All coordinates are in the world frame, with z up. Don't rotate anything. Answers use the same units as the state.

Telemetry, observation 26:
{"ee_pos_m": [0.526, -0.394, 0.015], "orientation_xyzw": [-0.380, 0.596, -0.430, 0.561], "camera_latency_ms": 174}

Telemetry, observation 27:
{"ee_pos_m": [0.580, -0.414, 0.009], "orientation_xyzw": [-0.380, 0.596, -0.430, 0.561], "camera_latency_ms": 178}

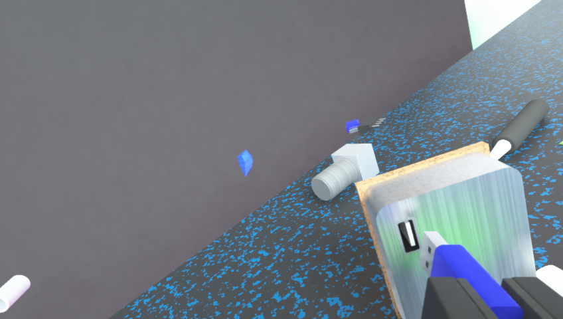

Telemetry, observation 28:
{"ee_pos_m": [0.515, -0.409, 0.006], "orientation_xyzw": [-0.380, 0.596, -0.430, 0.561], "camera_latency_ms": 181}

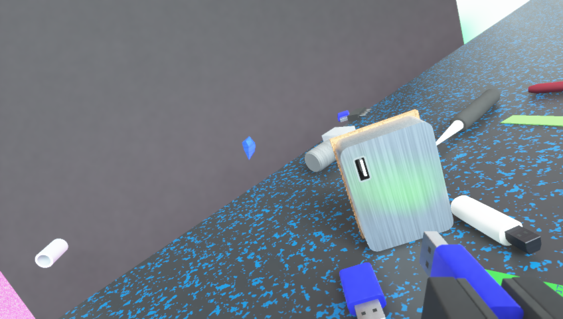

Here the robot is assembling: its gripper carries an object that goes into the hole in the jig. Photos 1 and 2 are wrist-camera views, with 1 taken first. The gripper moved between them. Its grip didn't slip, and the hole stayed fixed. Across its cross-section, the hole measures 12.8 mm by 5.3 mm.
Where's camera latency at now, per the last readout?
181 ms

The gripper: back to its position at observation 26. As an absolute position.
[0.526, -0.394, 0.015]
